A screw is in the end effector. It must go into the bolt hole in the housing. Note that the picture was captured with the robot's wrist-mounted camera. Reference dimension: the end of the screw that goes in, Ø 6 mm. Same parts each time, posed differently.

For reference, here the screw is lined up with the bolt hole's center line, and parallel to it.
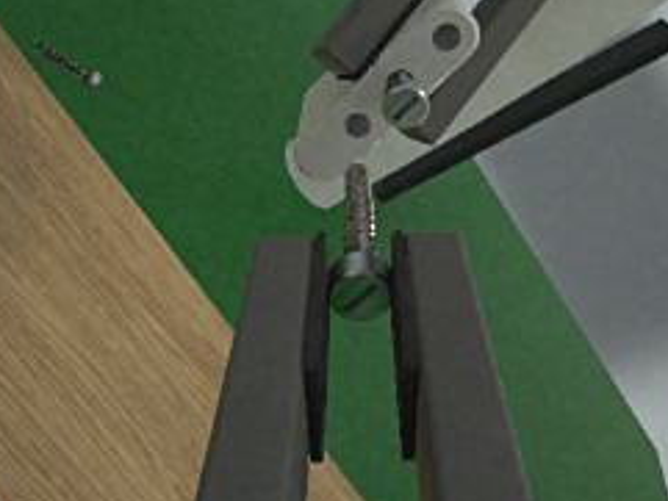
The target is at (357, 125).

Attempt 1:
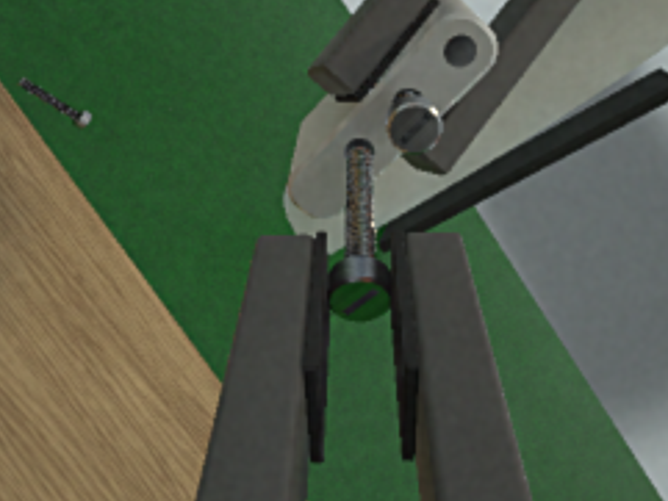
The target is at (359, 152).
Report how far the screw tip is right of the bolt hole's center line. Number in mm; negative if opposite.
0

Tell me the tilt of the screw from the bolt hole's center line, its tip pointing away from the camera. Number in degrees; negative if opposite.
-12

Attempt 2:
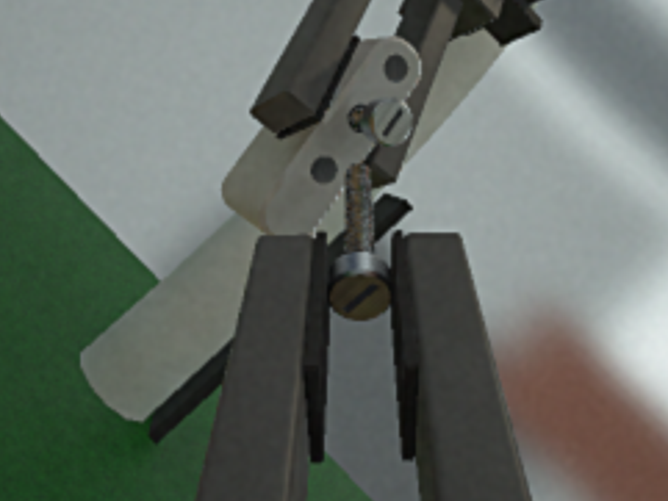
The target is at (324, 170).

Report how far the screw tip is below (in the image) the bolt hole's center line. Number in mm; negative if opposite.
-2

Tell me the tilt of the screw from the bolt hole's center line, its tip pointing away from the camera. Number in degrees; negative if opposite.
+17

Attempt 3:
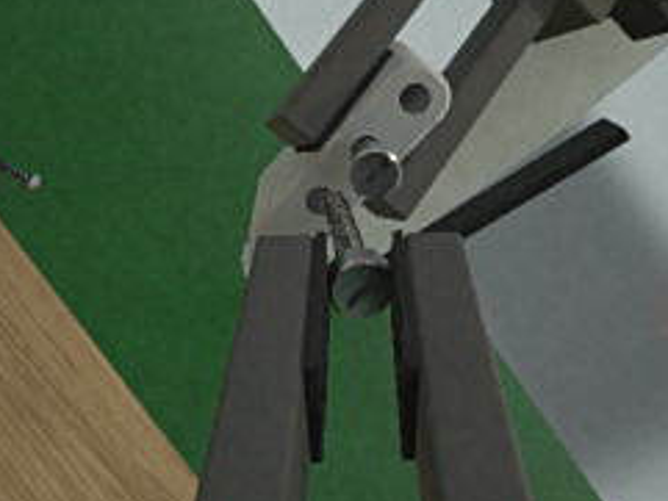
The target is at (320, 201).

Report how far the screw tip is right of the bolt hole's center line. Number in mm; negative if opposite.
+4

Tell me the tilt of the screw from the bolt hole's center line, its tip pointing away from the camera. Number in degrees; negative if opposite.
+1

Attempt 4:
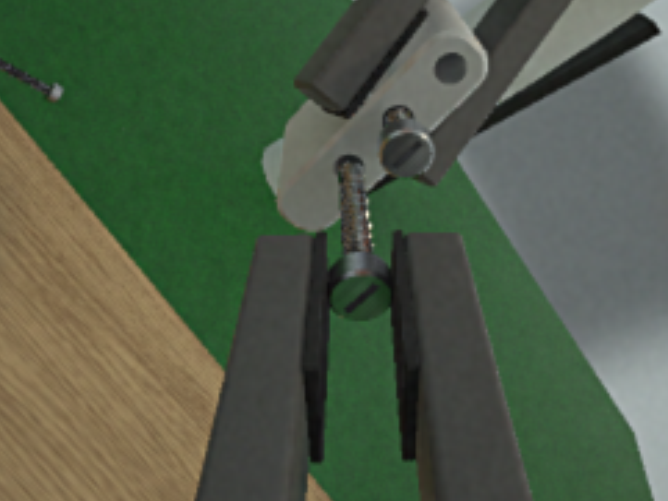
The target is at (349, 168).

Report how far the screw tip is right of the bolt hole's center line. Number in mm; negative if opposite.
0

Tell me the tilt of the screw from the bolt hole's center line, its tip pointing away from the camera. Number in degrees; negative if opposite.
0

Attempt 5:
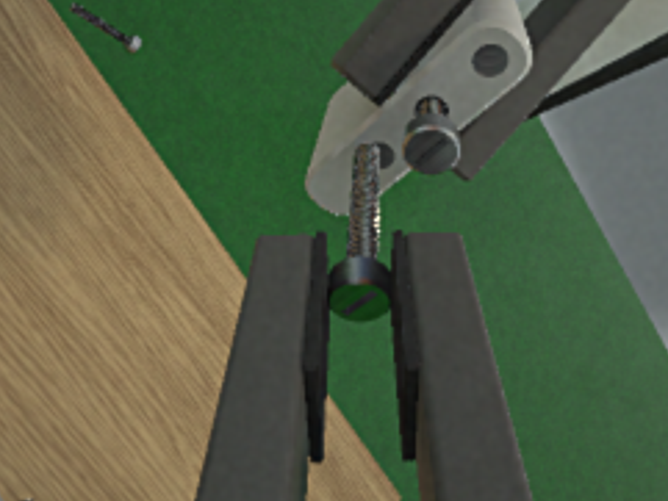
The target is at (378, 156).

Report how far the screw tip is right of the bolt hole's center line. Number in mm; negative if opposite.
-3

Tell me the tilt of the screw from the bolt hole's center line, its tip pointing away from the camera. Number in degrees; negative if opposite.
-4

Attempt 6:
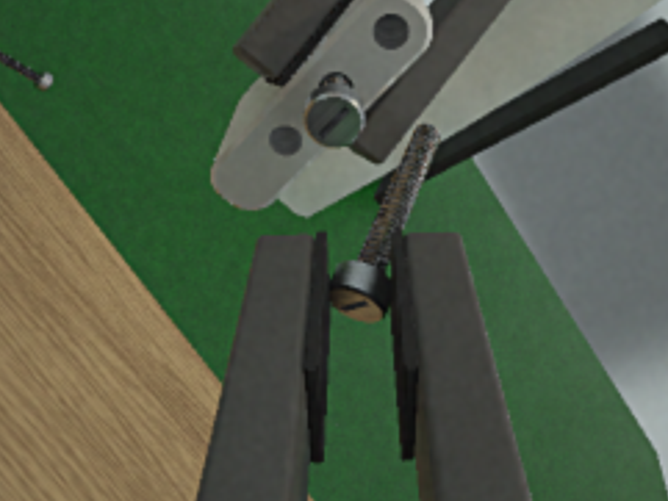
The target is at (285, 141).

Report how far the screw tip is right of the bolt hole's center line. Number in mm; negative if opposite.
+31

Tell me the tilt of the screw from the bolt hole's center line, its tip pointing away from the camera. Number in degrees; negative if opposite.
-22

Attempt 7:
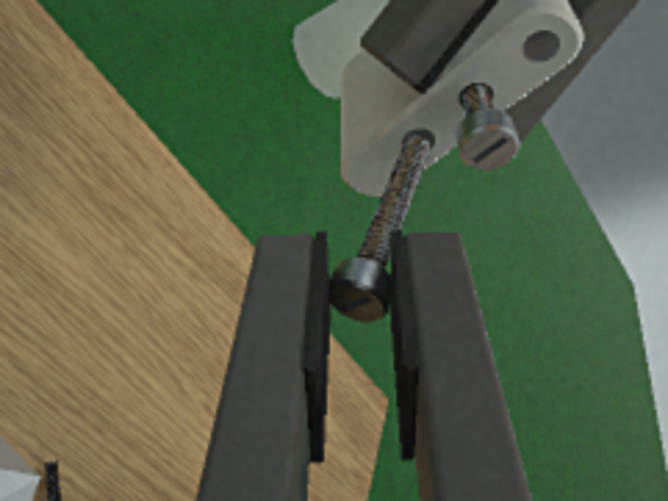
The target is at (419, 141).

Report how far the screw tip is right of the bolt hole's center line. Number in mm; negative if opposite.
0
